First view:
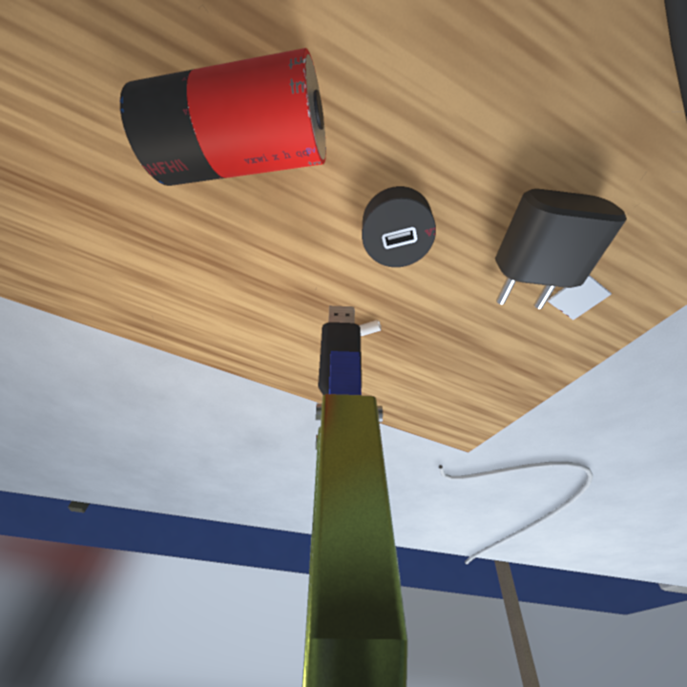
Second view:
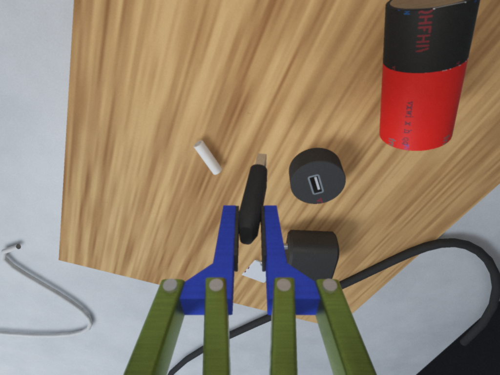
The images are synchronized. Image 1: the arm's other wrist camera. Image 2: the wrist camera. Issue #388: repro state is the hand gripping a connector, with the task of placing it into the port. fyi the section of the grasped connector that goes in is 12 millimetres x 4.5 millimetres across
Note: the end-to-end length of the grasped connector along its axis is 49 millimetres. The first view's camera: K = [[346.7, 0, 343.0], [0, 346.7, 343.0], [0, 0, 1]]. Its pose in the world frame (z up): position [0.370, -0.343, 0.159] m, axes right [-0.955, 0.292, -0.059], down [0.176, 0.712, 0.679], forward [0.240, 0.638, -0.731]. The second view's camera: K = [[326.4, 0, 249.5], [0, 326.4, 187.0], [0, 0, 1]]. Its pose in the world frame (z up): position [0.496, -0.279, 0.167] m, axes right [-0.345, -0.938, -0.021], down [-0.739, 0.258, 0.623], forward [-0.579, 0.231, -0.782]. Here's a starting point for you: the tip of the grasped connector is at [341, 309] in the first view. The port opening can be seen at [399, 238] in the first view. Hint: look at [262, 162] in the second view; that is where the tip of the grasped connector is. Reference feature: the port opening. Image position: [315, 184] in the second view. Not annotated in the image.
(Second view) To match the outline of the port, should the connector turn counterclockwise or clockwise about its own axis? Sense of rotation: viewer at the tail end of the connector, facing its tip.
Counterclockwise
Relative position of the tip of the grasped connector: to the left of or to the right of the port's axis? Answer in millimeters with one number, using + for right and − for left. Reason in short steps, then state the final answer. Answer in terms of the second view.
Tip at [262, 162], port at [315, 184]
Gap along the axis ≈ 11.7 mm
Pushed straight in, it lands at [261, 150]
Its miss has a component of 49.2 px left
Scale that way ≈ 1.8 px/mm
Offset = 49.2 / 1.8 = 27.3 mm
Final answer: -27.3
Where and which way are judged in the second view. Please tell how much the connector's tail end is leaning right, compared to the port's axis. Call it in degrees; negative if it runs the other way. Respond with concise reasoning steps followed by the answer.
Tip at [262, 162]
30 mm back along its center line: [253, 203]
If it were straight, that would be at [262, 201]
The difference has a component of 9.9 px left
At about 2.25 px/mm, that's 9.9 / 2.25 = 4.4 mm
Its tail end leans asin(4.4 / 30) = 8° that way, so its tip points right
Final answer: -8
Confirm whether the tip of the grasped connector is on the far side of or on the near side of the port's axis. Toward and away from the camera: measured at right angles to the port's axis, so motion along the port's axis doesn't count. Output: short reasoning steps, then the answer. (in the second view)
The second view: tip at [262, 162], port at [315, 184]
The first view: tip at [341, 309], port at [399, 238]
Let g be the gap along the axis, d the offset away from the second view's camera, and s the offset to the right in the second view
s ≈ -27.3 mm
In the second view it looks -16.6 mm out along the axis: 0.63 g + 0.77 d + 0.09 s = -16.6
In the first view it looks -30.8 mm across the axis (right is positive): 0.99 d + 0.1 s = -30.8
Solving: g = 12.2 mm, d = -28.4 mm
Final answer: Near side
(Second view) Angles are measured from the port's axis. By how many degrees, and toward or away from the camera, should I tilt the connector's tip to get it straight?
2 degrees, away from the camera.
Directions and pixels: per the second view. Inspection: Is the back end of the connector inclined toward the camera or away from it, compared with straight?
The back end is inclined 2° away from the camera.
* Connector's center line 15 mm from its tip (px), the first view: [341, 333]
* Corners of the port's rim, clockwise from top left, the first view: [384, 236], [412, 229], [414, 239], [386, 246]
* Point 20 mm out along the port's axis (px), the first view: [402, 261]
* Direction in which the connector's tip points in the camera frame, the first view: [0.01, -0.78, 0.63]
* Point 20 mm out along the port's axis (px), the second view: [321, 207]
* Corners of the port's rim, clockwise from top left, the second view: [309, 177], [317, 175], [322, 191], [314, 193]
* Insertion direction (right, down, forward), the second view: [0.02, -0.62, 0.78]
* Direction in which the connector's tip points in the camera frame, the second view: [0.16, -0.66, 0.74]
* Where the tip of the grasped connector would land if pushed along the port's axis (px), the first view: [343, 294]
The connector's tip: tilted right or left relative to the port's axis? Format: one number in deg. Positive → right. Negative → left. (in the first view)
-2
